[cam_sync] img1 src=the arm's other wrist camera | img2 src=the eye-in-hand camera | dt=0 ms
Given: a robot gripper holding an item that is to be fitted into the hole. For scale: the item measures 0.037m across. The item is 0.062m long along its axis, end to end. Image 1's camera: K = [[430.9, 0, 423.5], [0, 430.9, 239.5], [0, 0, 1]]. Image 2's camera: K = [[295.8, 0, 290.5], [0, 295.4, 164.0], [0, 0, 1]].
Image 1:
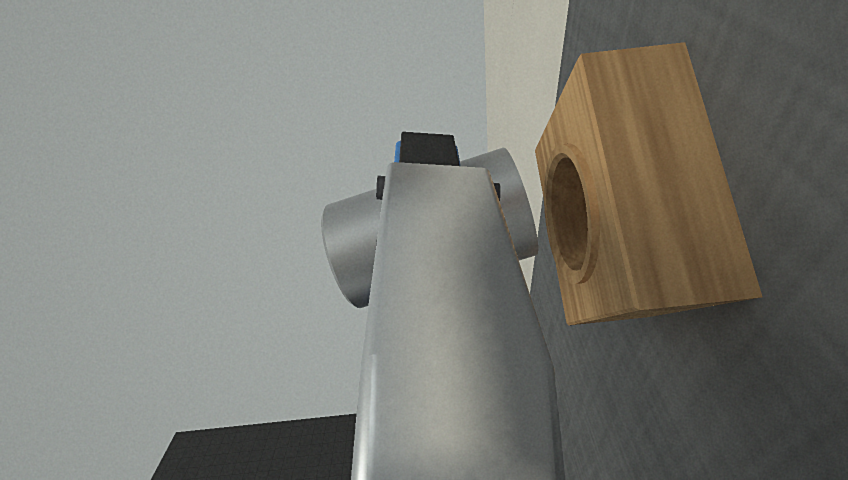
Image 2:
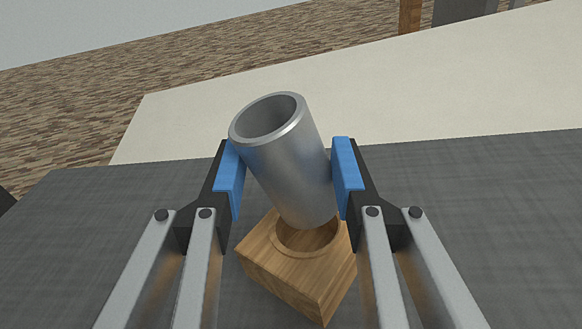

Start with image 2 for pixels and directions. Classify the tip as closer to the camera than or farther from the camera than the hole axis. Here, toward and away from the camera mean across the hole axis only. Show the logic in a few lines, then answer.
Image 2: tip at (310, 201), hole at (306, 223)
Image 1: tip at (518, 201), hole at (564, 214)
Let g be the gap along the axis, d the offset away from image 2's camera, and s the offset to the right in image 2
s ≈ 5.0 mm
In image 2 it looks 11.4 mm out along the axis: 0.63 g + 0.77 d - 0.02 s = 11.4
In image 1 it looks 13.7 mm out along the axis: 0.95 g + 0.26 d - 0.16 s = 13.7
Solving: g = 14.4 mm, d = 3.2 mm
So: farther
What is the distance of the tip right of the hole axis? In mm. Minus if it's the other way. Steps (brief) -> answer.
Tip at (310, 201), hole at (306, 223)
Gap along the axis ≈ 14.4 mm
Pushed straight in, it lands at (313, 217)
Its miss has a component of 8.5 px right
Scale that way ≈ 1.69 px/mm
Offset = 8.5 / 1.69 = 5.0 mm
So: 5.0
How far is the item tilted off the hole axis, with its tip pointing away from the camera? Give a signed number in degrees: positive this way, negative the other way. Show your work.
If it were straight, the item would be seen about 43° from end-on
It's seen about 42° from end-on
Its tail end leans 43 - 42 = 1° closer to the camera, so its tip points farther from the camera
So: 1
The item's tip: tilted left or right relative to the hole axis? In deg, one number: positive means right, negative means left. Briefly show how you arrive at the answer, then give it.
Tip at (310, 201)
50 mm back along its center line: (275, 135)
If it were straight, that would be at (296, 127)
The difference has a component of 22.3 px left
At about 2.19 px/mm, that's 22.3 / 2.19 = 10.2 mm
Its tail end leans asin(10.2 / 50) = 12° that way, so its tip points right
So: 12
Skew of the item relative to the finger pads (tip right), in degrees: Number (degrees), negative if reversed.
21
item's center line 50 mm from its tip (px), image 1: (376, 246)
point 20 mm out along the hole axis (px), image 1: (503, 221)
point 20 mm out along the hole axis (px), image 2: (301, 199)
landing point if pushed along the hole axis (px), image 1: (562, 197)
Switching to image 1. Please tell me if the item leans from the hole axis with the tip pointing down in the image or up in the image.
up
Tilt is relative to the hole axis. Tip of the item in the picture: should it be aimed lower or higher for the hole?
lower
